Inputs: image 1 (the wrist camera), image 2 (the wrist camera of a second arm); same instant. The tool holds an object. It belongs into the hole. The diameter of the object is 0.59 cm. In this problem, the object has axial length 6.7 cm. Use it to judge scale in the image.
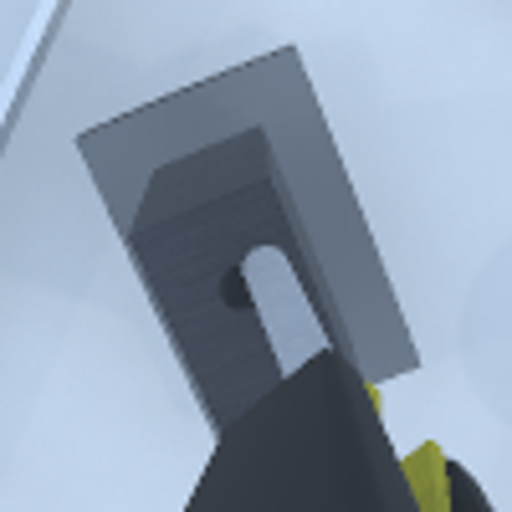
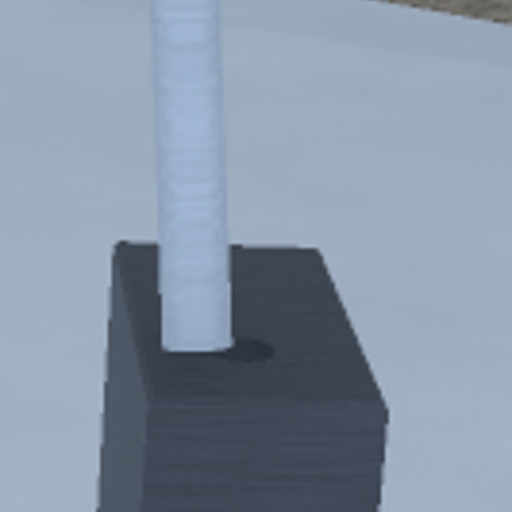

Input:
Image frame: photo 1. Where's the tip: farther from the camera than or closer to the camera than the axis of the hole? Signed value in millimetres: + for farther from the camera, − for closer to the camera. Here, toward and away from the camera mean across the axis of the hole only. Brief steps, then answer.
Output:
Photo 1: tip at [265, 266], hole at [241, 287]
Photo 2: tip at [197, 346], hole at [241, 349]
Let g be the gap along the axis, d the offset away from photo 1's camera, and s the offset to the right in photo 1
s ≈ 3.2 mm
In photo 1 it looks -2.6 mm out along the axis: 0.27 g + 0.96 d - 0.04 s = -2.6
In photo 2 it looks 0.0 mm out along the axis: 0.94 g + 0.33 d + 0.07 s = 0.0
Solving: g = 0.7 mm, d = -2.8 mm
Answer: -2.8
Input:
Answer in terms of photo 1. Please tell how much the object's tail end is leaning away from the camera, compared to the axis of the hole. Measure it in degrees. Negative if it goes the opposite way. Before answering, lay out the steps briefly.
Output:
Tip at [265, 266]
20 mm back along its center line: [295, 334]
If it were straight, that would be at [269, 310]
The difference has a component of 26.1 px farther from the camera
At about 8.24 px/mm, that's 26.1 / 8.24 = 3.2 mm
Its tail end leans asin(3.2 / 20) = 9° that way, so its tip points closer to the camera
Answer: 9
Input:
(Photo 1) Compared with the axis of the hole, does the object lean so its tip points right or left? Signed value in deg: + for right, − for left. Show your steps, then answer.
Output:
Tip at [265, 266]
20 mm back along its center line: [295, 334]
If it were straight, that would be at [269, 310]
The difference has a component of 25.0 px right
At about 8.7 px/mm, that's 25.0 / 8.7 = 2.9 mm
Its tail end leans asin(2.9 / 20) = 8° that way, so its tip points left
Answer: -8
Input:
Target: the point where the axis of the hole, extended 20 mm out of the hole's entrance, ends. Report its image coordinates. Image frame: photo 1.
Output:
[242, 333]
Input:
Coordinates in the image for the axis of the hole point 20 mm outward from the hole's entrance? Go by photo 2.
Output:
[258, 127]
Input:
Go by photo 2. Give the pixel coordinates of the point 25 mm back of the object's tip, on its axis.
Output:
[186, 54]
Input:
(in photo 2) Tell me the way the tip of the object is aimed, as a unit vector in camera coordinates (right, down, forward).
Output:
[0.04, 0.99, 0.14]
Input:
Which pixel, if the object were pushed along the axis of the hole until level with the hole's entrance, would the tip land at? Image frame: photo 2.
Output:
[196, 354]
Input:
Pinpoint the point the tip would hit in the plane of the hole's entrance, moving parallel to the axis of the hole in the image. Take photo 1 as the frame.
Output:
[265, 265]
